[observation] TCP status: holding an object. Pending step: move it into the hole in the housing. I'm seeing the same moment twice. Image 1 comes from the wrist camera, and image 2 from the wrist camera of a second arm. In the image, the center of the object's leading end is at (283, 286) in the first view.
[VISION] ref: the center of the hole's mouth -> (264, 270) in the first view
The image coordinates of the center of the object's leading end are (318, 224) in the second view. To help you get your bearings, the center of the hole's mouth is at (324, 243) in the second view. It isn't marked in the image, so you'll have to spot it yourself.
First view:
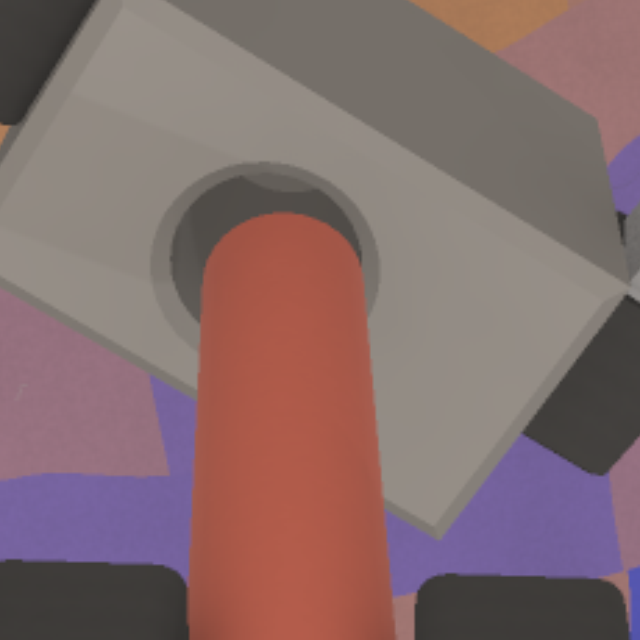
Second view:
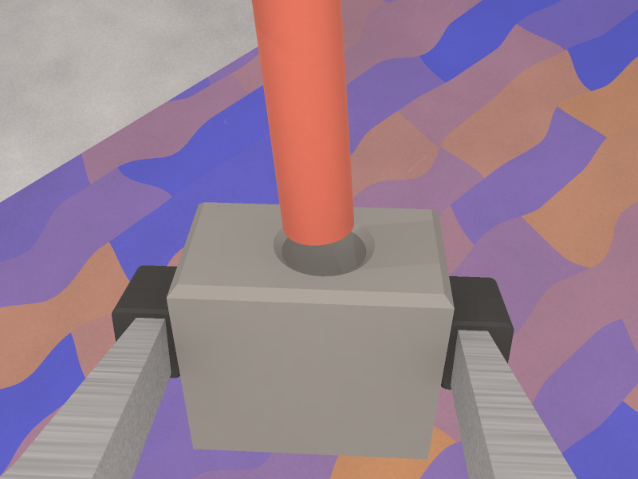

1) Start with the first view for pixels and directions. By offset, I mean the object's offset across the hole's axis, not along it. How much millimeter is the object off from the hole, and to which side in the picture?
1.4 mm to the right

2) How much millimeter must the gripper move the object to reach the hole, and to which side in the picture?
1.4 mm to the left

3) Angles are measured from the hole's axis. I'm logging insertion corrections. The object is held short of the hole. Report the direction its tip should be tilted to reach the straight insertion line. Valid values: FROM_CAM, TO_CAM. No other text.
FROM_CAM

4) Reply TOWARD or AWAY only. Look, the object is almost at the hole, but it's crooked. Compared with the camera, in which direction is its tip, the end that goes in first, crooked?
TOWARD

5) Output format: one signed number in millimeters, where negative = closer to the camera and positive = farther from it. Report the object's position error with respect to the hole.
-1.1

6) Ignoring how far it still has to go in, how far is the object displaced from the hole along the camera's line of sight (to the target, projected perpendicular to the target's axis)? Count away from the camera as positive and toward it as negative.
-1.1 mm

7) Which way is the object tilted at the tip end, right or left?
Left

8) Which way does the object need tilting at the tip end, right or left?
Right
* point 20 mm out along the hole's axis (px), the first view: (243, 398)
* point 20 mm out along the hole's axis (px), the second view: (325, 126)
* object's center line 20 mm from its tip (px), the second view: (306, 98)
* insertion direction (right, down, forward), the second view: [-0.01, 0.80, 0.60]
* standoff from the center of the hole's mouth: 0.48 cm
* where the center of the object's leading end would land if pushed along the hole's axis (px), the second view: (318, 249)
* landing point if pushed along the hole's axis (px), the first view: (287, 258)
